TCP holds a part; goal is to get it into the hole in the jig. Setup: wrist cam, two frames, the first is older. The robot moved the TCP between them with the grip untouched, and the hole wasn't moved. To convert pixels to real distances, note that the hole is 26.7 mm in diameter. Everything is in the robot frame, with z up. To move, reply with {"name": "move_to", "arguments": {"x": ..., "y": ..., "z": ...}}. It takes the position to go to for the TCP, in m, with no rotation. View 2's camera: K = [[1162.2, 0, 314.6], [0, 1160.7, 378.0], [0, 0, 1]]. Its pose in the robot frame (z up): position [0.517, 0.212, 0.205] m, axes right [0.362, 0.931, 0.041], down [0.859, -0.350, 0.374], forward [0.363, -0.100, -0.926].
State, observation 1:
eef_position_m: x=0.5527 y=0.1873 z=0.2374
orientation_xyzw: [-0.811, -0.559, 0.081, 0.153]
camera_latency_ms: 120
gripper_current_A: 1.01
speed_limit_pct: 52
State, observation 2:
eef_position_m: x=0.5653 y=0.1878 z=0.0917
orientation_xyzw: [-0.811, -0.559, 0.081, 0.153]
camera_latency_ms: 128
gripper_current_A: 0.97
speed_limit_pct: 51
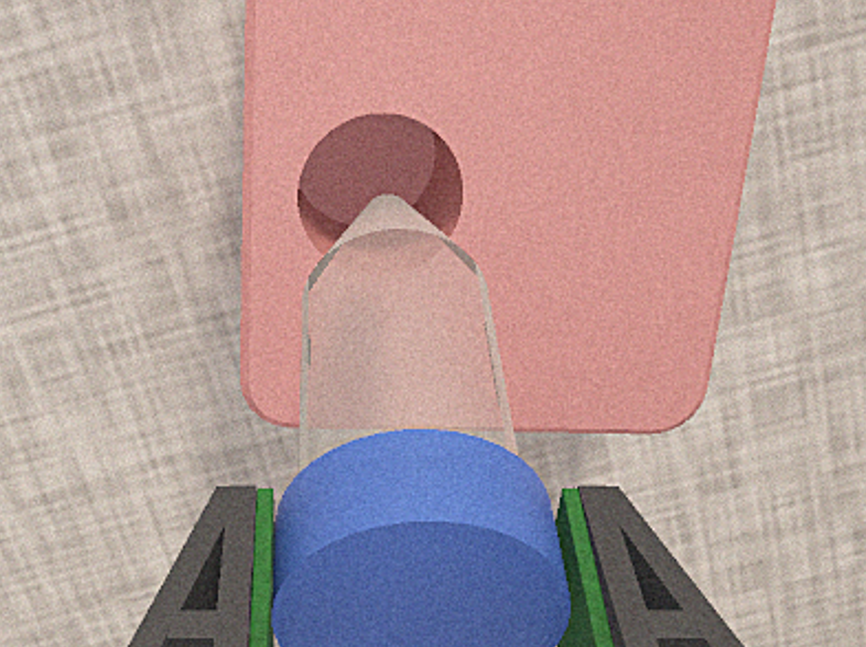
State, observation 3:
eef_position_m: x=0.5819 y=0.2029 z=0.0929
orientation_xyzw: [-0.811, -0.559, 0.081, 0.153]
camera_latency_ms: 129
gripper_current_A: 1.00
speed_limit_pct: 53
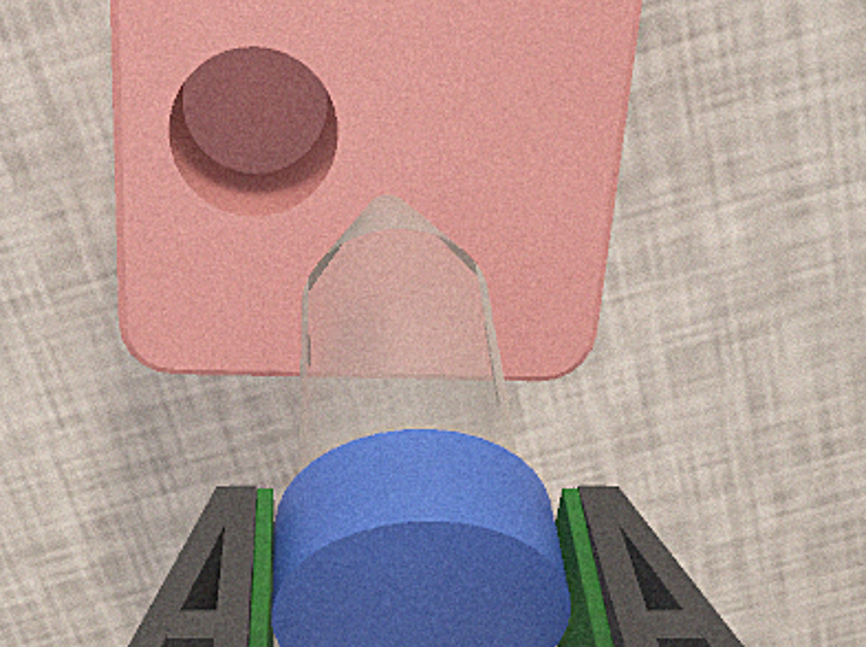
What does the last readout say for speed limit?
53%
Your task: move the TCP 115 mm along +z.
{"name": "move_to", "arguments": {"x": 0.5819, "y": 0.2029, "z": 0.2079}}
